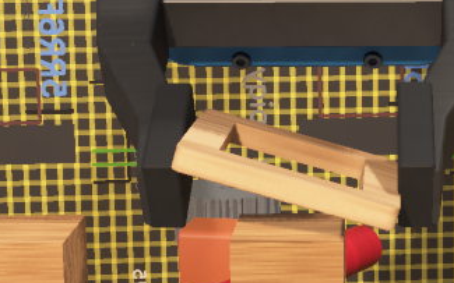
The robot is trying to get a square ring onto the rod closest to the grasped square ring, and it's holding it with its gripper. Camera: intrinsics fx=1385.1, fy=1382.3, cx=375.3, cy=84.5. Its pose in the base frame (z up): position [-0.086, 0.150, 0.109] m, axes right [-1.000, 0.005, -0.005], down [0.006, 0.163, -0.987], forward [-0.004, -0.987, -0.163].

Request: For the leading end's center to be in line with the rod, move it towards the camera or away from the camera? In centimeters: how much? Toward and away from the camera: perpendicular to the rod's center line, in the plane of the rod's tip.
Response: 0.15 cm towards
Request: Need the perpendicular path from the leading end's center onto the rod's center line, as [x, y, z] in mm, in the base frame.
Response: [0.2, 1.5, 0.0]
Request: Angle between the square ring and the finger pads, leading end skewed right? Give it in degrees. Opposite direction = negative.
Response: -16
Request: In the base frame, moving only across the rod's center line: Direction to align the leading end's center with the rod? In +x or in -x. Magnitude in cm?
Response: 0.02 cm +x
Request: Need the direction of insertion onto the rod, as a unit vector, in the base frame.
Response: [0.00, 0.00, -1.00]
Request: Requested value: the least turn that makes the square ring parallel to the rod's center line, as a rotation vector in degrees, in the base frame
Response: [0, 16, 0]
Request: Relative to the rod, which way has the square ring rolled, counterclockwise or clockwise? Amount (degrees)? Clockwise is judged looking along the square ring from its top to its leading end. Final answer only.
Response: 1° clockwise
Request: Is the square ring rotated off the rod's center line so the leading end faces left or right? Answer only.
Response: left
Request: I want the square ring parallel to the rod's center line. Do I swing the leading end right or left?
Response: right
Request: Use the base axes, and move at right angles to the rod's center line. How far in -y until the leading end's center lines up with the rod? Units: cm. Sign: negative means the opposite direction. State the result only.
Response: -0.15
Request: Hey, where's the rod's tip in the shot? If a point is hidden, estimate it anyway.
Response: (289, 227)
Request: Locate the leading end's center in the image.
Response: (290, 176)
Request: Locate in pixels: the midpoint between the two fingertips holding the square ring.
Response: (289, 198)
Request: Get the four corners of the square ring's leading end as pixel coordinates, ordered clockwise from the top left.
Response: (200, 126), (393, 181), (393, 233), (169, 169)
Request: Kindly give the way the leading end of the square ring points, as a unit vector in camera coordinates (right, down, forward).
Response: [-0.28, 0.95, 0.15]
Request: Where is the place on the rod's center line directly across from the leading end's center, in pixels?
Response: (288, 177)
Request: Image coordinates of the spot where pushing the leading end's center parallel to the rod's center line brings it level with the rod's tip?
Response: (290, 225)
